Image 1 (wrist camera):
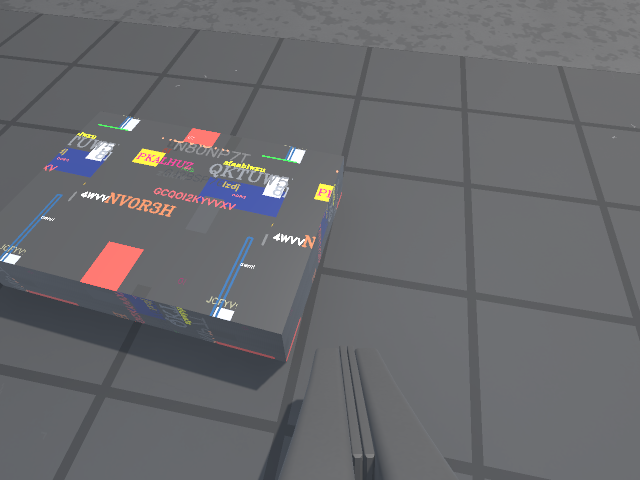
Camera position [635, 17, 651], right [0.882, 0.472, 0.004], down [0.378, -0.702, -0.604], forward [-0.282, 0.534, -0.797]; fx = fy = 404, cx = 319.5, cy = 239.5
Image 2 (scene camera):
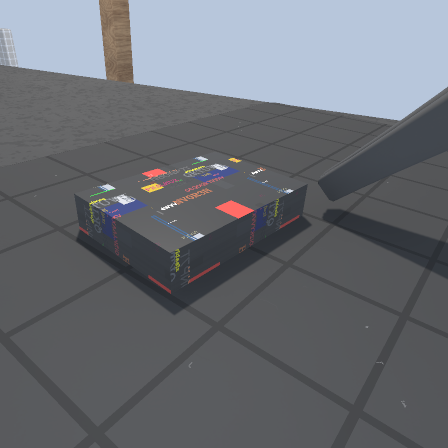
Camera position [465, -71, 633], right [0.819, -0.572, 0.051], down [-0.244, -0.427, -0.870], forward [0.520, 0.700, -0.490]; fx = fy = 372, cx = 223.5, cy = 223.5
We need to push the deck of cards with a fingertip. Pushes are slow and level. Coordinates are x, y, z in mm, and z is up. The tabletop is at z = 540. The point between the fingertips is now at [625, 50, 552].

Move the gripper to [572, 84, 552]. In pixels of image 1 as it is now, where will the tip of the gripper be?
[246, 206]

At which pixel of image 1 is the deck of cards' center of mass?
[179, 218]

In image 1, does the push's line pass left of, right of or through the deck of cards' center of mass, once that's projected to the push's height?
Right of it

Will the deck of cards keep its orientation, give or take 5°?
No

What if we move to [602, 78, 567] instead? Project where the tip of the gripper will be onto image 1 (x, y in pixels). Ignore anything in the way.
[320, 222]

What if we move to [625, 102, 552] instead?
[418, 228]

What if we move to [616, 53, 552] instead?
[320, 347]
